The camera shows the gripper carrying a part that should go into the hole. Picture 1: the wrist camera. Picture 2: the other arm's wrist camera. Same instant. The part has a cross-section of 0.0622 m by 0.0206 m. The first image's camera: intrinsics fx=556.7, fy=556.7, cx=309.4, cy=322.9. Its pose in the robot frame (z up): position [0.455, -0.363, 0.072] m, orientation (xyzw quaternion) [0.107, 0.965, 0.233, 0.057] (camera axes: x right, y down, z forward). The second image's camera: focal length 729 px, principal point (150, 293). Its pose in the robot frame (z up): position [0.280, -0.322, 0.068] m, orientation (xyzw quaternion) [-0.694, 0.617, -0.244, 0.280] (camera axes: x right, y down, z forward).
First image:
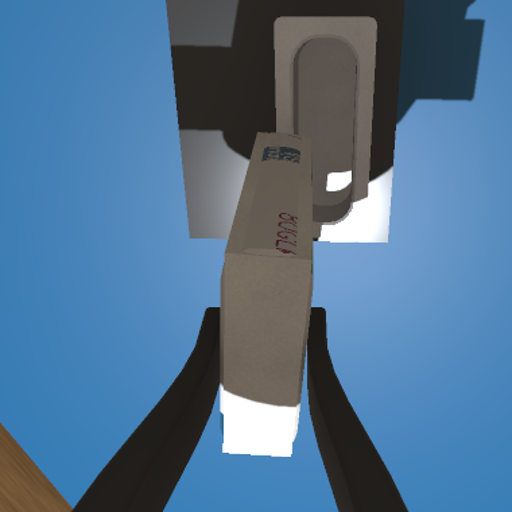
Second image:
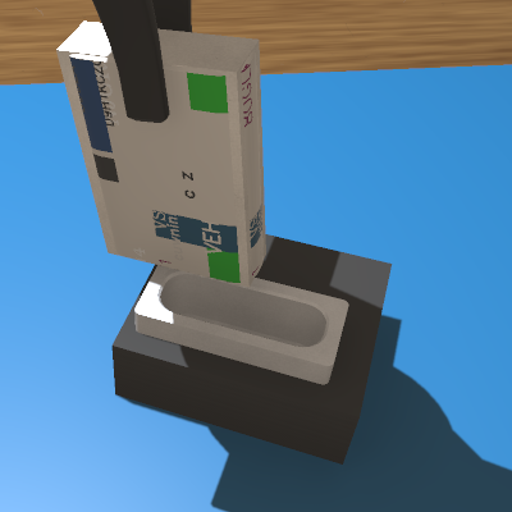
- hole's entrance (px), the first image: (323, 137)
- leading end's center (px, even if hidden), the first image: (279, 215)
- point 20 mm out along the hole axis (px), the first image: (321, 147)
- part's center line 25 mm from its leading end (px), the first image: (275, 245)
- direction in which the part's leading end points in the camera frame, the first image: [0.00, -0.57, 0.82]
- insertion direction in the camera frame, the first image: [0.06, -0.46, 0.88]
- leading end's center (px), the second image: (186, 253)
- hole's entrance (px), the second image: (241, 306)
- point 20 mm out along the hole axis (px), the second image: (246, 269)
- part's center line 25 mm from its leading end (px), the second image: (179, 206)
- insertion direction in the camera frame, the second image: [0.01, 0.69, 0.72]
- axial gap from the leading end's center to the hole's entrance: 0.004 m
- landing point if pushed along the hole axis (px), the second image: (186, 261)
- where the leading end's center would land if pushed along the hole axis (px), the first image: (280, 212)

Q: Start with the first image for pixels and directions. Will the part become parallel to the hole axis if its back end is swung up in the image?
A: yes

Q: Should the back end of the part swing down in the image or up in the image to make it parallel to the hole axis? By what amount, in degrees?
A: 7 degrees up

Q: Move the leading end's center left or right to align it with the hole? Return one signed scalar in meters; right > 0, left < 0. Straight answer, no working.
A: 0.016

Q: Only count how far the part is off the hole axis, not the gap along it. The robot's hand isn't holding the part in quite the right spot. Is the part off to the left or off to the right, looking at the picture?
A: It's off to the left.

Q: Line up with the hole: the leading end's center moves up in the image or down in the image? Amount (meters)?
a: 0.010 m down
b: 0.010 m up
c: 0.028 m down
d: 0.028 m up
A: d

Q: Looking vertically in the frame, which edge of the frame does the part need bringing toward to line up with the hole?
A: The top edge

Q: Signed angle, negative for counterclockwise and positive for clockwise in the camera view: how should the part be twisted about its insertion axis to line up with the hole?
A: -5°

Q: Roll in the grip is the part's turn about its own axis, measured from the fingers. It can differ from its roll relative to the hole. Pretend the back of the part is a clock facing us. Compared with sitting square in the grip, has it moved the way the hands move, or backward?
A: It has moved the way the hands move, 5°.

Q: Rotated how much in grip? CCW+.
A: -5°

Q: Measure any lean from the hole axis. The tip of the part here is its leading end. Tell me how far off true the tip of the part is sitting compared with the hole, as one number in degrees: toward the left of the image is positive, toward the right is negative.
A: 3°

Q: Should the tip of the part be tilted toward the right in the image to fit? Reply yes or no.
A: yes

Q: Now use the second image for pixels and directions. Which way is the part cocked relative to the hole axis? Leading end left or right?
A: right
